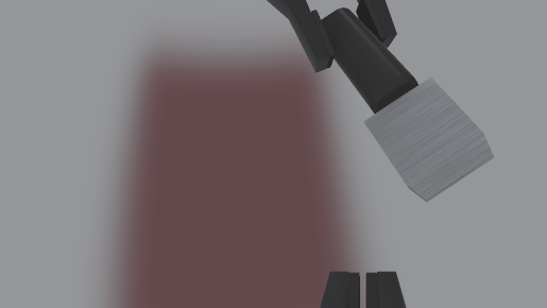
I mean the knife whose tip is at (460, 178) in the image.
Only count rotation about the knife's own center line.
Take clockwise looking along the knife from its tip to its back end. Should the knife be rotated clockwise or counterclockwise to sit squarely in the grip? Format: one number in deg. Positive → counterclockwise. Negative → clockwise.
-17
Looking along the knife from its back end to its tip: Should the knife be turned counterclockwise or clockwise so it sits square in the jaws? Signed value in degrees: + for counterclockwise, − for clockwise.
17
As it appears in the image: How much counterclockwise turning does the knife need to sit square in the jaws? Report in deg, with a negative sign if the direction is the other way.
-17
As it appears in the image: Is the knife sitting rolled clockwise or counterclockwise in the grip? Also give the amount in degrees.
counterclockwise, 17°
